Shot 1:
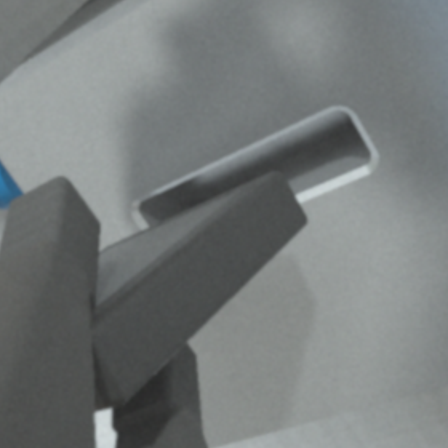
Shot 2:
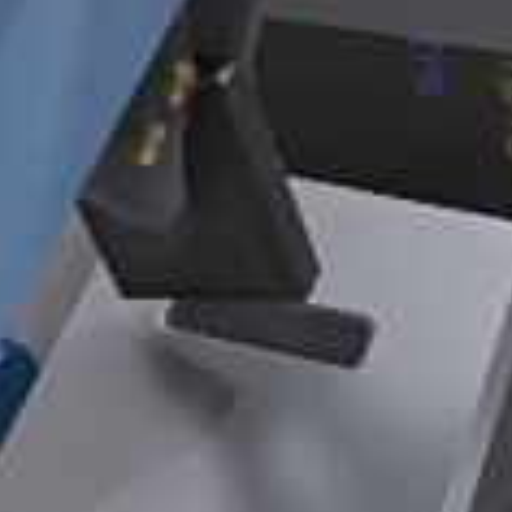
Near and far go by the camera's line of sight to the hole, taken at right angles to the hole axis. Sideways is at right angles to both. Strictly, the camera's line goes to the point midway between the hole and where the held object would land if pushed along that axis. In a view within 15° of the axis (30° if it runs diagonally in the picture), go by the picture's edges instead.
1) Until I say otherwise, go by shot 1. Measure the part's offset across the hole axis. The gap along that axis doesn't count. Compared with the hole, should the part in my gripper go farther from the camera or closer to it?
It should go closer to the camera.
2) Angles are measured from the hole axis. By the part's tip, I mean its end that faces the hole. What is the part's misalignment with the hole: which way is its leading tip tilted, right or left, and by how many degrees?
Right, 17 degrees
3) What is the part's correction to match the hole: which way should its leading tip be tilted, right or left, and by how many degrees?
Left, 17 degrees
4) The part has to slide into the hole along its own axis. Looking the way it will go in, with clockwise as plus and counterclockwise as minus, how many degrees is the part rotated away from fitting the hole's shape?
-3°
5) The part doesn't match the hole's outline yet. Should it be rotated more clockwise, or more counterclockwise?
It should be rotated more clockwise.
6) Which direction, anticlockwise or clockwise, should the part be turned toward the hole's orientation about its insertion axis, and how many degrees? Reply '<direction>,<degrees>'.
clockwise,3
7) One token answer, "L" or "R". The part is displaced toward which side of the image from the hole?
L
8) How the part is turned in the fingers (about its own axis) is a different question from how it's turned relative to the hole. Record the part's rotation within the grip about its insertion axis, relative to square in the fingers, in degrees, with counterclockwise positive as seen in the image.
+12°
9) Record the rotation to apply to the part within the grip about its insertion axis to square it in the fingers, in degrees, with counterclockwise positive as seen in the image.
-12°
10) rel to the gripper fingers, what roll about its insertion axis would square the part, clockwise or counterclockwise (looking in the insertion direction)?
clockwise
